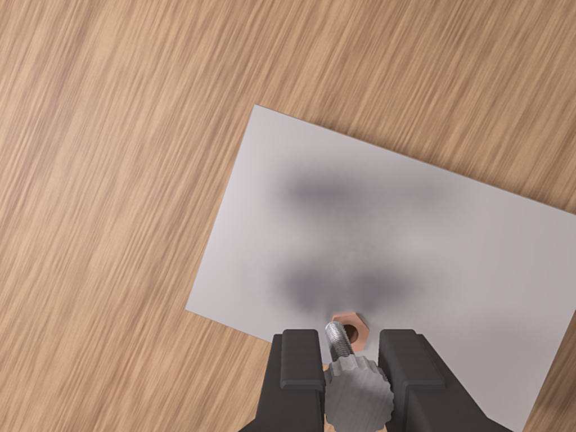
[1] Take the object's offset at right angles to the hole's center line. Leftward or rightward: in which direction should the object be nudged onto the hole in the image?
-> Rightward
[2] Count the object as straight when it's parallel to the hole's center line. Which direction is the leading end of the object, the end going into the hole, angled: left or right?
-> left
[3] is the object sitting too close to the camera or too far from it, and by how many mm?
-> too close to the camera, 3 mm
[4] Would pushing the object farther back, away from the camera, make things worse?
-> No
